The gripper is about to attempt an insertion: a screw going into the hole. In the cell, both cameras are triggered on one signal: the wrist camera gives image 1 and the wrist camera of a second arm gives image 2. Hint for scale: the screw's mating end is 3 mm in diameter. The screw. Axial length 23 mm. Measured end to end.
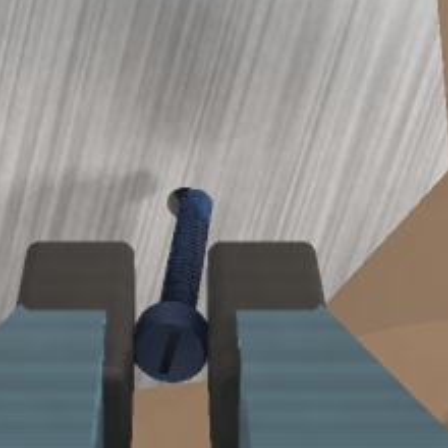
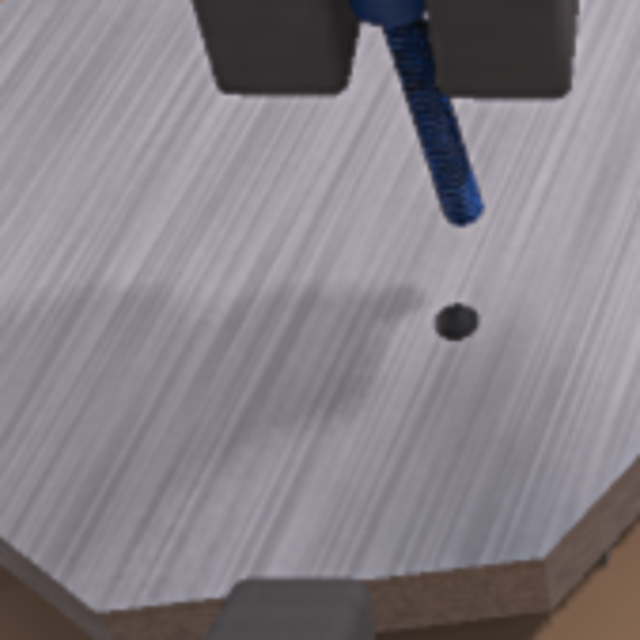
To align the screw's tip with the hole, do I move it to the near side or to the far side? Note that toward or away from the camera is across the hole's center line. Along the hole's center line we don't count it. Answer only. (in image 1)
Far side
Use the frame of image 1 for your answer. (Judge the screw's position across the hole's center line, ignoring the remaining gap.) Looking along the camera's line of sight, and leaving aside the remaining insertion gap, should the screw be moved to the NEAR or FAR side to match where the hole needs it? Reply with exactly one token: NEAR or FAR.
FAR
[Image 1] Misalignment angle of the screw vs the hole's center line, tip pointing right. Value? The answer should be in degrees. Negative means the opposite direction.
6
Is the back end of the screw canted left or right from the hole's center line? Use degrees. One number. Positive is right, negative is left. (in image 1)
-6
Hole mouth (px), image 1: [184, 203]
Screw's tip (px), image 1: [196, 202]
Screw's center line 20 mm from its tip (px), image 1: [173, 328]
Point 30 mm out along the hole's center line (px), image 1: [188, 400]
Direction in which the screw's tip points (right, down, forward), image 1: [0.10, -0.37, 0.92]
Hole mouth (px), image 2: [456, 322]
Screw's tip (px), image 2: [464, 212]
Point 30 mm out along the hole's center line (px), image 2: [401, 25]
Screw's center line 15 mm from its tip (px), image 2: [416, 61]
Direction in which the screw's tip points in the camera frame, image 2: [0.08, 0.61, 0.79]
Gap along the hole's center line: 7.4 mm
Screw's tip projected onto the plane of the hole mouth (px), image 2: [475, 276]
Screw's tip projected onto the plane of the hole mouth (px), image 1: [195, 163]
